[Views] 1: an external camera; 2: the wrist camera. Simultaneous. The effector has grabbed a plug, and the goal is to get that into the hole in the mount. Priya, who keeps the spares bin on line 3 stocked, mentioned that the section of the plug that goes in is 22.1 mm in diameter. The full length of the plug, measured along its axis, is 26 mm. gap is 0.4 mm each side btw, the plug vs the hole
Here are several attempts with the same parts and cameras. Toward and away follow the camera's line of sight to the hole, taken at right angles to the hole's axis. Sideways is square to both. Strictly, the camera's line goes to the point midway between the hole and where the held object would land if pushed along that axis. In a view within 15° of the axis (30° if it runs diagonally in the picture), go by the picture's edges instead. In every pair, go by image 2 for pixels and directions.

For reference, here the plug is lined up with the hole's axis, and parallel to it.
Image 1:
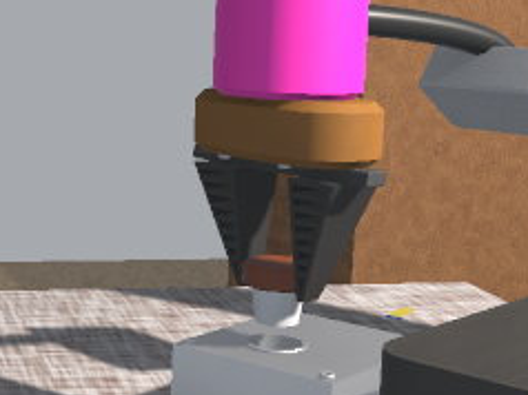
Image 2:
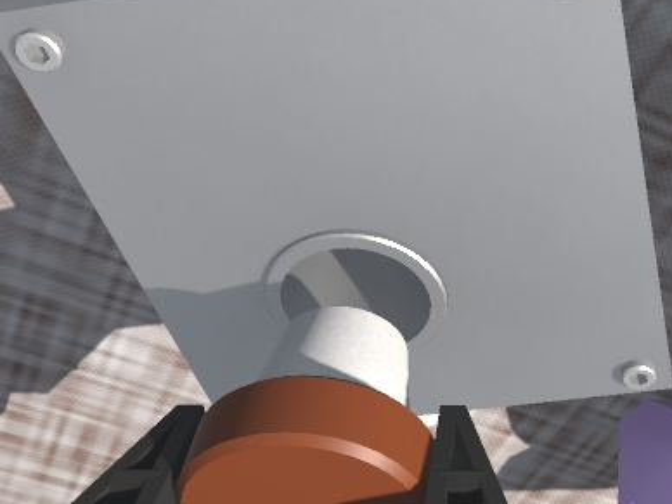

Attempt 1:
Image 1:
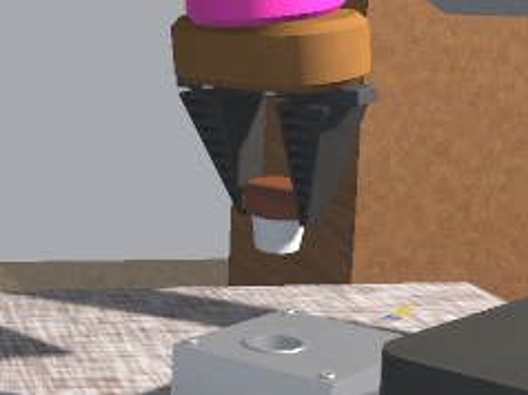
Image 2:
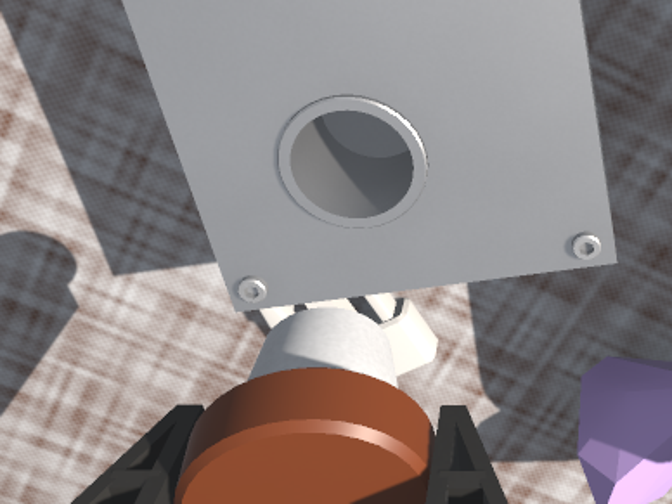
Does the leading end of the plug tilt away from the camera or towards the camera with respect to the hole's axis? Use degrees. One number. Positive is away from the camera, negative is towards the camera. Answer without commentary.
-3
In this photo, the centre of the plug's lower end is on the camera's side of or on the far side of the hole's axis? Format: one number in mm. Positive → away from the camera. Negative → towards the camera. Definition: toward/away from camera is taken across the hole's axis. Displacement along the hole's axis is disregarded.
5
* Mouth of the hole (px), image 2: (352, 165)

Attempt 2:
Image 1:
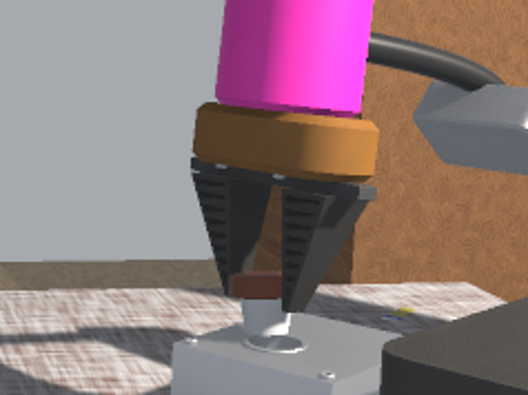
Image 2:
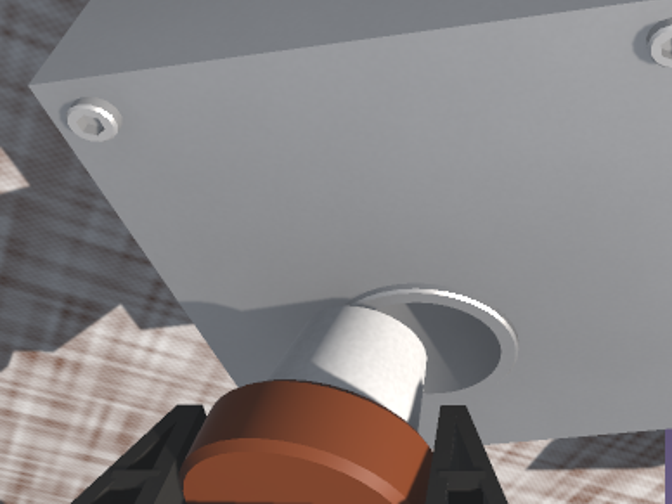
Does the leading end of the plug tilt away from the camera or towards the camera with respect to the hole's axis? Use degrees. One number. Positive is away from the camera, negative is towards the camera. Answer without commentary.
1
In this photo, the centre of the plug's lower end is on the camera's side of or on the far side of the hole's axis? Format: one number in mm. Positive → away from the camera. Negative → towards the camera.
-1
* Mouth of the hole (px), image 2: (423, 350)

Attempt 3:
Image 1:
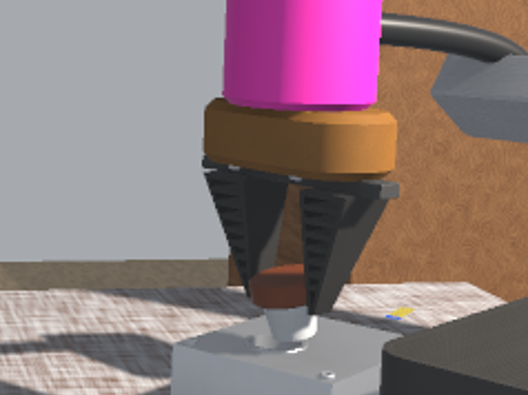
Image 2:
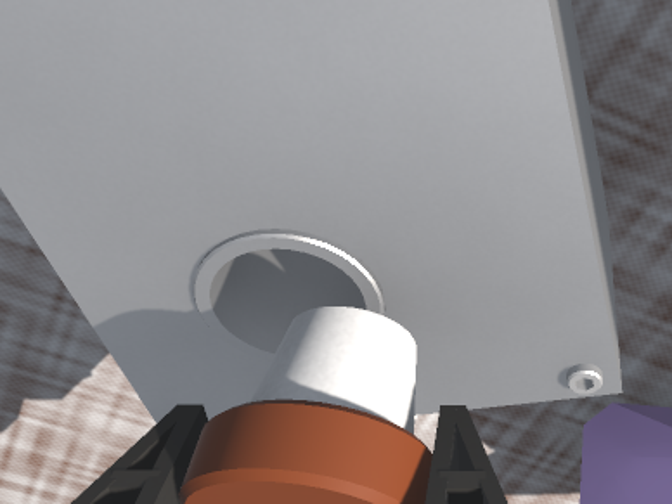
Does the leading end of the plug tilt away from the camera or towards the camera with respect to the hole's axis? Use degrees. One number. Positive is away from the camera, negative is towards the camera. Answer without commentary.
-12
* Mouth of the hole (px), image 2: (288, 305)
